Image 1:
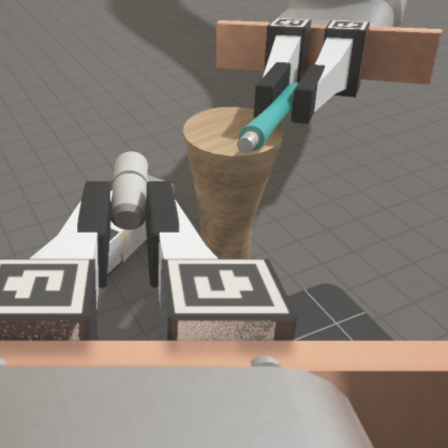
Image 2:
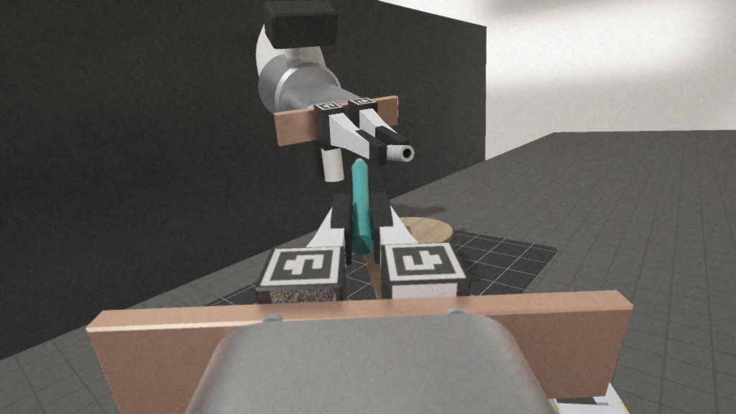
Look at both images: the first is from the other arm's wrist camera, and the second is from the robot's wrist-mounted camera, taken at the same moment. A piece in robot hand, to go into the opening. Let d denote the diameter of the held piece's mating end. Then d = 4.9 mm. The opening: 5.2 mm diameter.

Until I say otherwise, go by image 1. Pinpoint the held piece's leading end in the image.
(244, 145)

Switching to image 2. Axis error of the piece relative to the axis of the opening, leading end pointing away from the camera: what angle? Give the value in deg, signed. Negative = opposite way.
+20

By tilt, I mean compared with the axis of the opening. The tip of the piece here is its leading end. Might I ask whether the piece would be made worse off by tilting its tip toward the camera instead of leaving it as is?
No

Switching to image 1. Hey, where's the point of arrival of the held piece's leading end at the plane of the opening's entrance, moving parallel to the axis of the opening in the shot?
(248, 164)

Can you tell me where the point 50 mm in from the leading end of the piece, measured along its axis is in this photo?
(280, 107)

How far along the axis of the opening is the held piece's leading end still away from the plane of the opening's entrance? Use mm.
9.3 mm

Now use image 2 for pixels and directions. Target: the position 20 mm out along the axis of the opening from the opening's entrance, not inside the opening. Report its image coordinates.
(425, 154)

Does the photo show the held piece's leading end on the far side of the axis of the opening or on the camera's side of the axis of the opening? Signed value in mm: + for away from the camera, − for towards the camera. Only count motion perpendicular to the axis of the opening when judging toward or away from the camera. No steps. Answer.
-32.8

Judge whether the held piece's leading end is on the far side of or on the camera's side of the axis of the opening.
Camera's side

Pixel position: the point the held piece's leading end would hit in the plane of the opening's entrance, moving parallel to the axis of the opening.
(353, 162)

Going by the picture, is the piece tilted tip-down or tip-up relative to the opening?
tip-up

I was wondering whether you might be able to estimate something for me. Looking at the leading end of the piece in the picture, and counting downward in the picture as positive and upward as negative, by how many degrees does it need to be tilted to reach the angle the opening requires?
+20°

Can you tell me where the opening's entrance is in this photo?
(407, 153)

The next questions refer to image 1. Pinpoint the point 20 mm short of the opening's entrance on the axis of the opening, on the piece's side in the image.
(134, 127)

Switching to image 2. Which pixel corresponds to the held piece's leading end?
(359, 162)

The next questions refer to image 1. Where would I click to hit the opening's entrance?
(131, 165)

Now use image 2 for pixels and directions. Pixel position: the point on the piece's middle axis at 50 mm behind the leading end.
(361, 208)

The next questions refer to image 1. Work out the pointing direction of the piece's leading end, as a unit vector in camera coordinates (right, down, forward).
[-0.44, 0.38, -0.81]

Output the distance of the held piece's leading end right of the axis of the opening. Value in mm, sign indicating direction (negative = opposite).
+33.5

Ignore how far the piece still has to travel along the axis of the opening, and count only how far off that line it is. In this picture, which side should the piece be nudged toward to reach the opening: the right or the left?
It should be nudged toward the left.
